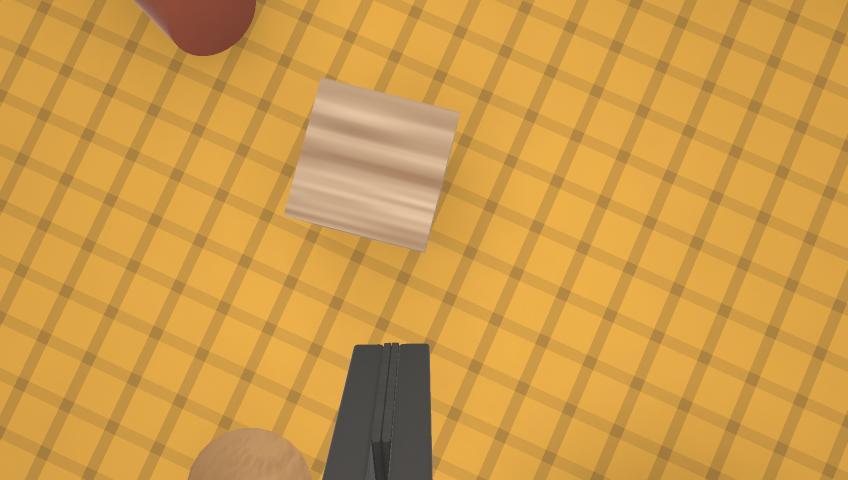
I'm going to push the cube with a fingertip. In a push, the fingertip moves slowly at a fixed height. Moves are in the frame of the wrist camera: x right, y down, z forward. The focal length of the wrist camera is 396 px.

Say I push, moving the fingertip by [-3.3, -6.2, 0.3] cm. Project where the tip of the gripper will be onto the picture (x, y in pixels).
[277, 146]

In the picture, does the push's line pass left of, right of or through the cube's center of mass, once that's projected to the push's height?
Left of it

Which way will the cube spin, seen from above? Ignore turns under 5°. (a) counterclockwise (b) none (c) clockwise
c
